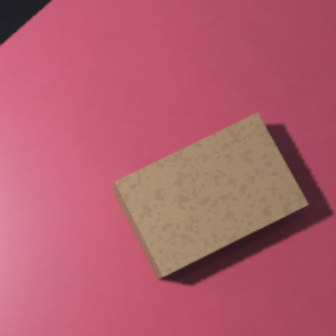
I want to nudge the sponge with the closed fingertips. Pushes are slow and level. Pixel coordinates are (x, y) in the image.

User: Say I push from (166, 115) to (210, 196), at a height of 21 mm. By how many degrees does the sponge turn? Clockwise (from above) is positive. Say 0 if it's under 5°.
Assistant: 0
